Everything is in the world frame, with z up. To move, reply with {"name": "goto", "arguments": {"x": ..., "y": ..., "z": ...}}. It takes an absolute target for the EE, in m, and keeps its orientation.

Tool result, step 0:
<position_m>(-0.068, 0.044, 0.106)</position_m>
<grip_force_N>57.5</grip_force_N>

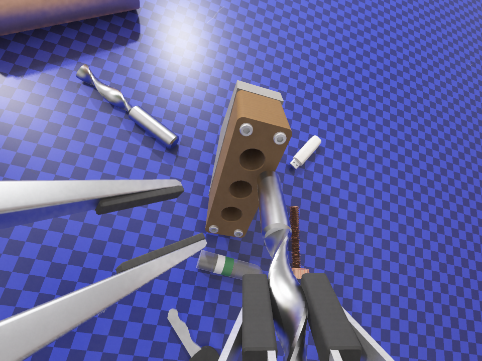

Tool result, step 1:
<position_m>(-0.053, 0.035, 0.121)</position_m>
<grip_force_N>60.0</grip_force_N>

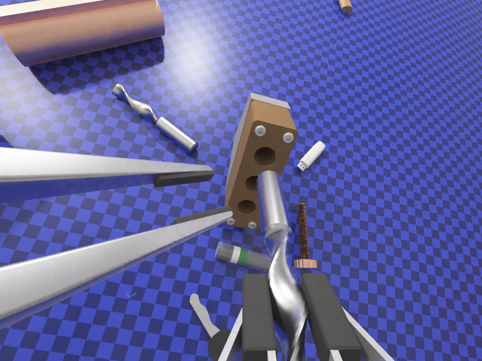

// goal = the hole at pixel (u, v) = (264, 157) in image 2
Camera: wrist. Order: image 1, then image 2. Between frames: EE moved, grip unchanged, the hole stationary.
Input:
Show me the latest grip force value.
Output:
60.0 N

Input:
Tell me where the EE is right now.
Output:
(-0.053, 0.035, 0.121)

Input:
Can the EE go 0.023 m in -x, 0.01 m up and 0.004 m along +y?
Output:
{"name": "goto", "arguments": {"x": -0.076, "y": 0.039, "z": 0.131}}
